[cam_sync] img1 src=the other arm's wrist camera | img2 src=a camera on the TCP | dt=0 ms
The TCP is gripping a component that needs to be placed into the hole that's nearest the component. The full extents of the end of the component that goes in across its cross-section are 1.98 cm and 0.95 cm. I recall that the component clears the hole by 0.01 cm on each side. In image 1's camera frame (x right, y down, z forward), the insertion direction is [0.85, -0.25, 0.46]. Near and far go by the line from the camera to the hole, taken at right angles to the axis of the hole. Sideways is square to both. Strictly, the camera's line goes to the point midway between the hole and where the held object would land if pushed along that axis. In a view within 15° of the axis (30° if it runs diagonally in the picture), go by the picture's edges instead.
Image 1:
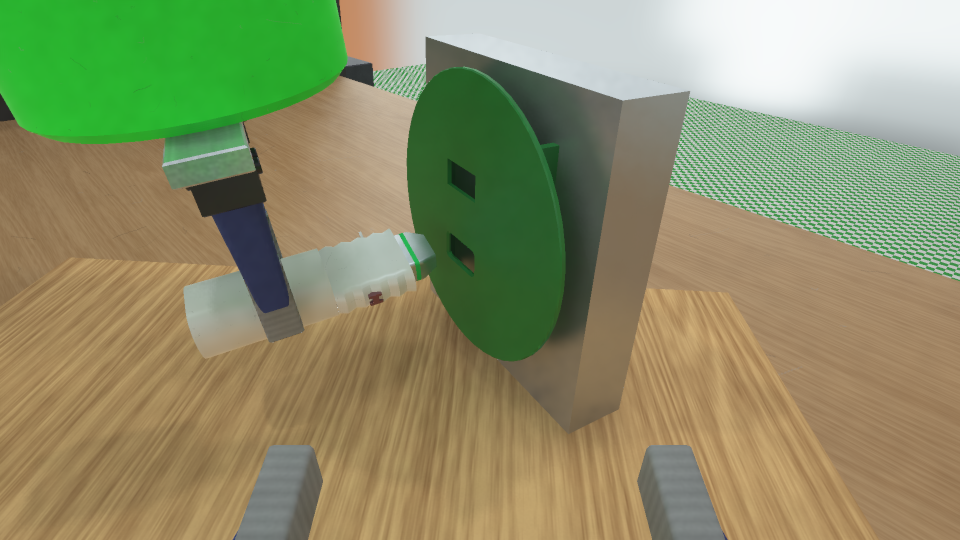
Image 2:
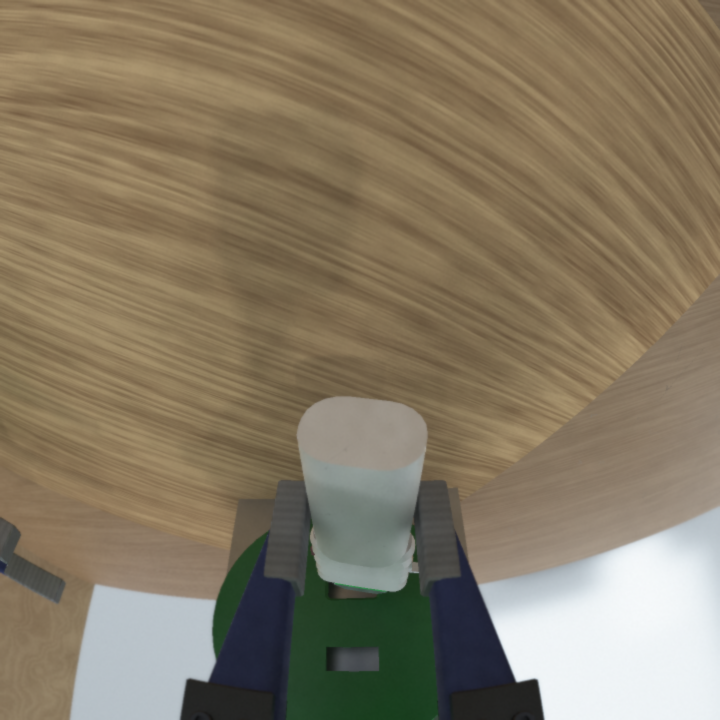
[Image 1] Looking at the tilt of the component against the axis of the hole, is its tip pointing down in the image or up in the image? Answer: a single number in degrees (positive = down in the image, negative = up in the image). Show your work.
Tip at (429, 250)
50 mm back along its center line: (300, 290)
If it were straight, that would be at (300, 283)
The difference has a component of 6.0 px down in the image
At about 2.83 px/mm, that's 6.0 / 2.83 = 2.1 mm
Its tail end leans asin(2.1 / 50) = 2° that way, so its tip points up in the image
So: -2
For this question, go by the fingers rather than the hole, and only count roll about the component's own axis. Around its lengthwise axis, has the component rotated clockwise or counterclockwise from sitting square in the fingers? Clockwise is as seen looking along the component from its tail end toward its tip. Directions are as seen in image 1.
clockwise
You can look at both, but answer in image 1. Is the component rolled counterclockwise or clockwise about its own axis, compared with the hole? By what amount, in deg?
clockwise, 10°
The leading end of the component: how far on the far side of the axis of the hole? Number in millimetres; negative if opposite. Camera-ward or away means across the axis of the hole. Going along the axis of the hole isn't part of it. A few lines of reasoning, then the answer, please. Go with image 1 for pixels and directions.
Image 1: tip at (429, 250), hole at (459, 253)
Image 2: tip at (362, 583), hole at (352, 586)
Let g be the gap along the axis, d the offset away from image 1's camera, and s the offset downward in image 1
s ≈ -4.2 mm
In image 1 it looks 10.9 mm out along the axis: 0.9 g + 0.44 d = 10.9
In image 2 it looks 3.8 mm across the axis (right is positive): 1.0 d - 0.03 s = 3.8
Solving: g = 10.3 mm, d = 3.7 mm
So: 3.7
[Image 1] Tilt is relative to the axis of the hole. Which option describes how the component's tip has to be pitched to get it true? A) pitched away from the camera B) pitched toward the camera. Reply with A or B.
A
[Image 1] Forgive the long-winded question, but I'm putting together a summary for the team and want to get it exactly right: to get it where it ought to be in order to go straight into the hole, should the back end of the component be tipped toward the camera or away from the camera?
Toward
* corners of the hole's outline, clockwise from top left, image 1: (447, 232), (473, 254), (472, 276), (447, 253)
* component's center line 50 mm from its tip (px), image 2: (362, 518)
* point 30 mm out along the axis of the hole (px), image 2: (339, 566)
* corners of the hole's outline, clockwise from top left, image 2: (327, 575), (376, 574), (377, 596), (327, 597)
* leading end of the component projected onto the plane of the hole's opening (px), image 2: (365, 589)
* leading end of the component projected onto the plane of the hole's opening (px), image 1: (453, 244)
